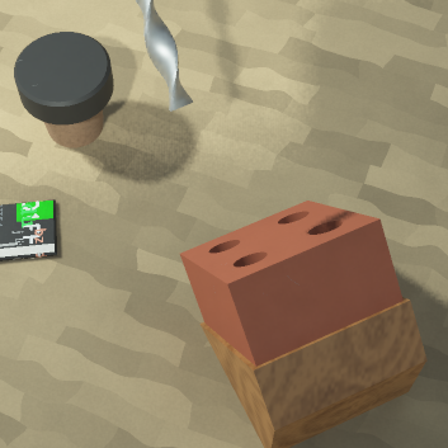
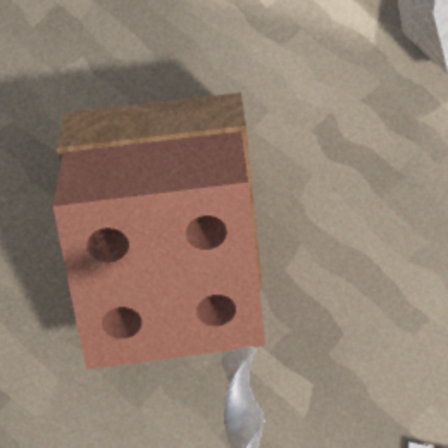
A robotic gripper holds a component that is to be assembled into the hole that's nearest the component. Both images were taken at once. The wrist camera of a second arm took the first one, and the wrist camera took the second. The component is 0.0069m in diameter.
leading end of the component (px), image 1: (181, 106)
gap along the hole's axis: 41.8 mm
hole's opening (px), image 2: (206, 232)
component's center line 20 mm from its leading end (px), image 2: (246, 442)
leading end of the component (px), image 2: (238, 355)
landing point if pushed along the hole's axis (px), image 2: (225, 222)
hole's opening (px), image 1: (250, 259)
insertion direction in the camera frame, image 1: [0.33, 0.90, 0.30]
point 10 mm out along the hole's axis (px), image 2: (208, 260)

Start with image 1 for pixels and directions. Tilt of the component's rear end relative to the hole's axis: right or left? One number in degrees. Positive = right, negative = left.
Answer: 0
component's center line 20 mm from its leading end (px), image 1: (152, 22)

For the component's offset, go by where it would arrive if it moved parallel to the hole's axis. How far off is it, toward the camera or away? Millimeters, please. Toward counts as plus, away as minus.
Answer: +3.2 mm

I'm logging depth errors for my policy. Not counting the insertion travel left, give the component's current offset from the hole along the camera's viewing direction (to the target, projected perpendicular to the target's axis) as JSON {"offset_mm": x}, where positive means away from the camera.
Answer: {"offset_mm": -3.2}
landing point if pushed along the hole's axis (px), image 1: (237, 267)

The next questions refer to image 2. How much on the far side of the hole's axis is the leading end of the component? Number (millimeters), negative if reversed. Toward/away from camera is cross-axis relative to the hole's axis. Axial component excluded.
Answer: -2.3

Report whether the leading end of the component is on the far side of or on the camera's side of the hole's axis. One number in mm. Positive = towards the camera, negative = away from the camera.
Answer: 2.3
